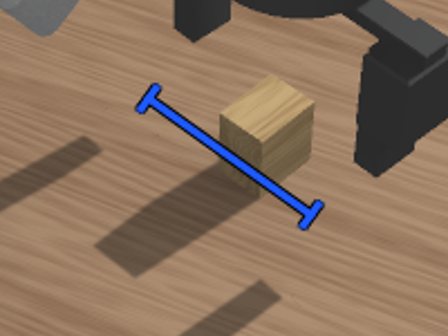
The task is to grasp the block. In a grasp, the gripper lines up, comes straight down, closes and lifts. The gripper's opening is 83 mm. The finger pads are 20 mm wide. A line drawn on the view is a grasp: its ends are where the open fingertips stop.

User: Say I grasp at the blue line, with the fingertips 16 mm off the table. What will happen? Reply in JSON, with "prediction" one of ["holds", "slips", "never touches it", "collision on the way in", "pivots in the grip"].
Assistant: {"prediction": "holds"}
